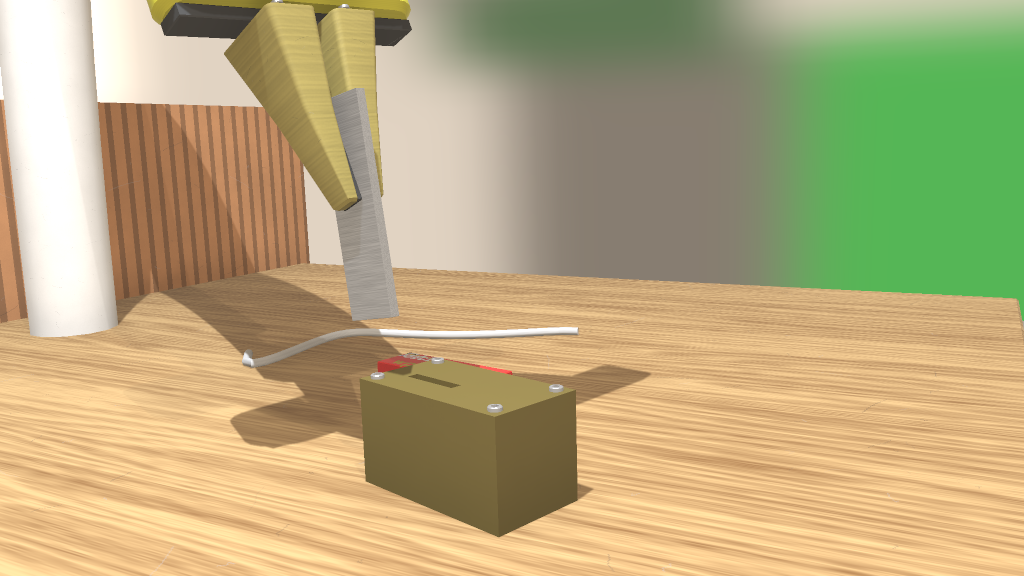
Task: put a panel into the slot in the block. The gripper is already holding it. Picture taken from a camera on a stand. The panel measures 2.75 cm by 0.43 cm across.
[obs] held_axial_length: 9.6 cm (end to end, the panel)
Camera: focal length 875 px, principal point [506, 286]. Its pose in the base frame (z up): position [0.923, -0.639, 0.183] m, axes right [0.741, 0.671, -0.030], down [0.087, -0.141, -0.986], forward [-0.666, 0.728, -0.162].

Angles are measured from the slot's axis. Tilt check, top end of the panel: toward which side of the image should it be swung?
Right
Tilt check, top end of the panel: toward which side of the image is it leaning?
Left
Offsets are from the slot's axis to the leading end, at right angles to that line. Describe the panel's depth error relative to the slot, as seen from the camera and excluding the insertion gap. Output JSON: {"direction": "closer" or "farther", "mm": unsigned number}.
{"direction": "farther", "mm": 16.4}
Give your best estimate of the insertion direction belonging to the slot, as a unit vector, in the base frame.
[0.00, 0.00, -1.00]
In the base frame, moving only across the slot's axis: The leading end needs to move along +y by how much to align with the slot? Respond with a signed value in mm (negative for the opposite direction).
7.0
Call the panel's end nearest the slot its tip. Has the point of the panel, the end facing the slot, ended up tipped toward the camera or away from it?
Toward the camera
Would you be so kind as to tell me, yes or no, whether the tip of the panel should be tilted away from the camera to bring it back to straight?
Yes
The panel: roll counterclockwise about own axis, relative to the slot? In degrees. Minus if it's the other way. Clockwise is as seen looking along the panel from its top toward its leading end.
2
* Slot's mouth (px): [433, 380]
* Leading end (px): [375, 318]
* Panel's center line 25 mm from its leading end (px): [366, 261]
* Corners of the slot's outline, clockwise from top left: [407, 376], [417, 373], [461, 385], [451, 388]
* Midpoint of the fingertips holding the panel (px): [359, 204]
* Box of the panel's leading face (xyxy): [352, 316, 399, 321]
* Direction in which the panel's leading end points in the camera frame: [0.15, 0.99, 0.04]
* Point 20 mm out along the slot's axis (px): [431, 334]
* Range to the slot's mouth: 37.1 cm
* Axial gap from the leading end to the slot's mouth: 24.7 mm
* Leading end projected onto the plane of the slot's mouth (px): [378, 374]
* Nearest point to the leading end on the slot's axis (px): [431, 323]
